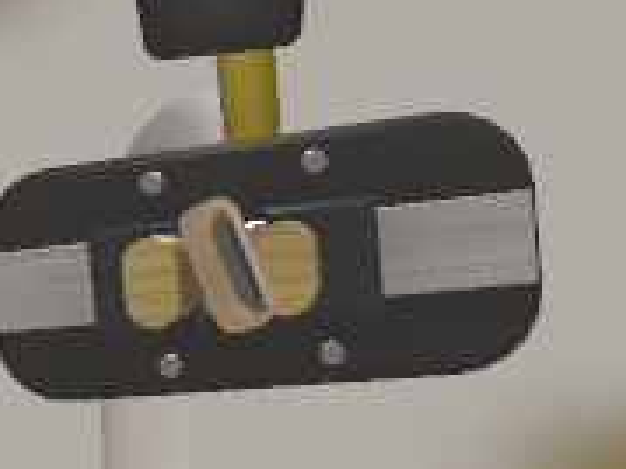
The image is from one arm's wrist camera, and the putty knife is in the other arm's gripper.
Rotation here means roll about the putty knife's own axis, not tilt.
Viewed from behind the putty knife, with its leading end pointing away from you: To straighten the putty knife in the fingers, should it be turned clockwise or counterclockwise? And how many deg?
counterclockwise, 16.1°

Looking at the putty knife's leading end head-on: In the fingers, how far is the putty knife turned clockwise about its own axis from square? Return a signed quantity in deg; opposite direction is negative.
-16.1

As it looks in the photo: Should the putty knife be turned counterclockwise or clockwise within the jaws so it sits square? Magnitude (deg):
clockwise, 16.1°
